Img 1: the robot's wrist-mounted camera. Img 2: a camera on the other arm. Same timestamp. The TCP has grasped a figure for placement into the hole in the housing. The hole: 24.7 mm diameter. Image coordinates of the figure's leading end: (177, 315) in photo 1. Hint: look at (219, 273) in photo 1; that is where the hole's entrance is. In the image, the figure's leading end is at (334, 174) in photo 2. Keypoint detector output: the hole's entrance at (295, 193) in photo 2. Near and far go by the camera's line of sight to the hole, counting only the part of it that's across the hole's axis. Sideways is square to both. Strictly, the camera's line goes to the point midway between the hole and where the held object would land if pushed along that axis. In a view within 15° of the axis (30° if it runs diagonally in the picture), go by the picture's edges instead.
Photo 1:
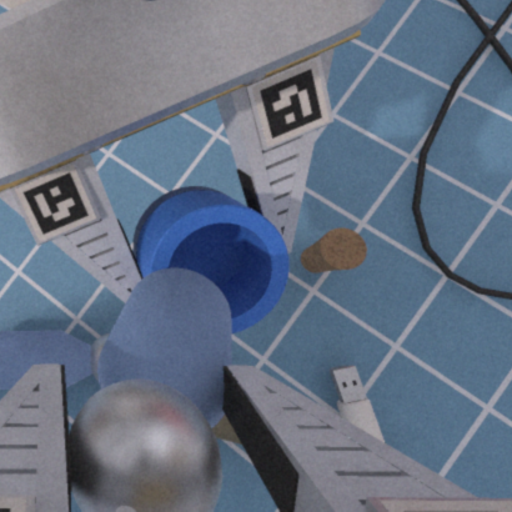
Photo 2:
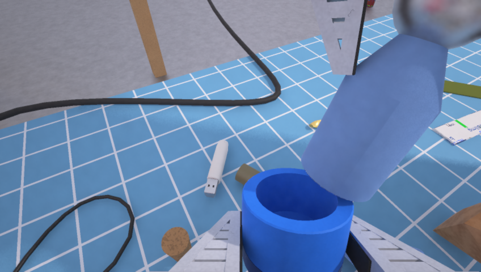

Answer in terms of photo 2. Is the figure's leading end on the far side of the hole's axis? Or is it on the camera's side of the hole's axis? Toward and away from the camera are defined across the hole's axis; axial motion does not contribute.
Far side
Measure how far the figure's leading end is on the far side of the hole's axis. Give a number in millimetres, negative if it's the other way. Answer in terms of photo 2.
8
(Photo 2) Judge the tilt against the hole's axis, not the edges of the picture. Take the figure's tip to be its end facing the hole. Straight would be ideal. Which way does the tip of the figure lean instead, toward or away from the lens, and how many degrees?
Away from the lens, 2°
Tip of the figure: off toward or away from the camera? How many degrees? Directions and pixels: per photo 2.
Away, 2°
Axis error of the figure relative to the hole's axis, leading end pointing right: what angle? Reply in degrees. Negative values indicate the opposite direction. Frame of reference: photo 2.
-20
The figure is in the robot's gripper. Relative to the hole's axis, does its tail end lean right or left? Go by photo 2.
Right
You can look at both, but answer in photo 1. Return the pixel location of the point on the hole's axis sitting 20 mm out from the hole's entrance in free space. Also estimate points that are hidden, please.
(253, 308)
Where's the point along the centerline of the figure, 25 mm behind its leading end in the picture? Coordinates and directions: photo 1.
(164, 368)
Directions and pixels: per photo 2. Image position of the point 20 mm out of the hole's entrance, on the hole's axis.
(301, 132)
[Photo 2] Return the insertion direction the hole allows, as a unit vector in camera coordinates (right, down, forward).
[0.00, 0.94, 0.34]
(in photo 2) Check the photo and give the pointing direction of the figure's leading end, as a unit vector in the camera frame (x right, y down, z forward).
[-0.30, 0.83, 0.47]
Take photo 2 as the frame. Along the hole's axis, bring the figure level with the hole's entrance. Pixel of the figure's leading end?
(333, 185)
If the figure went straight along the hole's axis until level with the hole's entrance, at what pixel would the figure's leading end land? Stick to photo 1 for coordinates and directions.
(173, 308)
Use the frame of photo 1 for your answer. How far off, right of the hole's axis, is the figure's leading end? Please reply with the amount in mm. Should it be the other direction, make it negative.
-10
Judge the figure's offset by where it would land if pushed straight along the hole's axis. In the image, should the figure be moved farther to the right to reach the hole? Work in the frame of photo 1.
Yes
